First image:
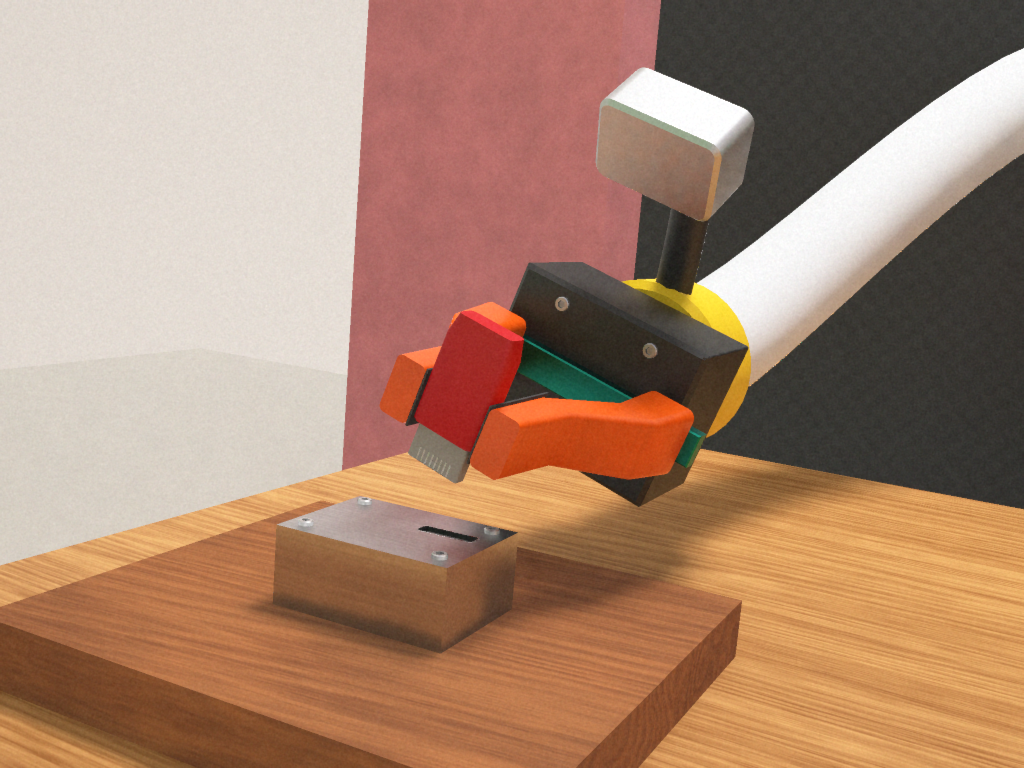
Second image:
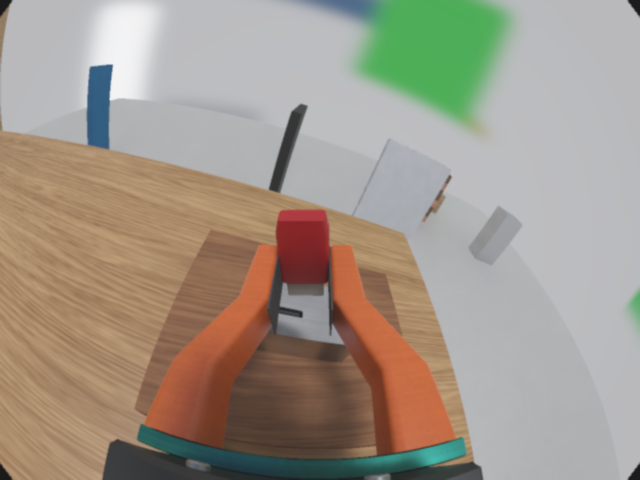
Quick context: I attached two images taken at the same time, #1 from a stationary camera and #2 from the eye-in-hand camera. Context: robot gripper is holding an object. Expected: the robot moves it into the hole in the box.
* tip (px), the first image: (435, 467)
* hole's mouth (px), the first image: (447, 533)
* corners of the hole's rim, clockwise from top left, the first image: (416, 529), (425, 525), (479, 538), (470, 542)
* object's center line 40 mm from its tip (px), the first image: (488, 335)
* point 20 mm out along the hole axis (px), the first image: (452, 462)
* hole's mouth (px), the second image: (287, 311)
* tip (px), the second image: (306, 292)
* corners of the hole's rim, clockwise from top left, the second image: (271, 304), (302, 311), (302, 318), (270, 311)
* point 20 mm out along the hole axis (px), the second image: (297, 288)
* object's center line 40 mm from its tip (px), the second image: (302, 221)
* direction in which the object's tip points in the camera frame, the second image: [0.00, 0.79, 0.61]
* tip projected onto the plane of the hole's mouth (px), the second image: (296, 312)
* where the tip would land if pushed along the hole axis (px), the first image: (430, 530)
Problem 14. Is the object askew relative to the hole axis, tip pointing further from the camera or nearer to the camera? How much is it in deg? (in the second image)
further, 6°
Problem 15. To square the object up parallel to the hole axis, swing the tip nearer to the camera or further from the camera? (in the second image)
nearer
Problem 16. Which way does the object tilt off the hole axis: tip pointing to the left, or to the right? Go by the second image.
right
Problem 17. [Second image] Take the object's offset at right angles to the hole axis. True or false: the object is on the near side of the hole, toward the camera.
False
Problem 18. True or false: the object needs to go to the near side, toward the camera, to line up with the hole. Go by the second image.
True
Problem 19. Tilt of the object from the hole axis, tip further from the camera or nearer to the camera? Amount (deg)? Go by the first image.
further, 10°
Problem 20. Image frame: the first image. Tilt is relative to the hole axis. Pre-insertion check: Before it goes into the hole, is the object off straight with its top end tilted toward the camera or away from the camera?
Its top end is tilted 10° toward the camera.
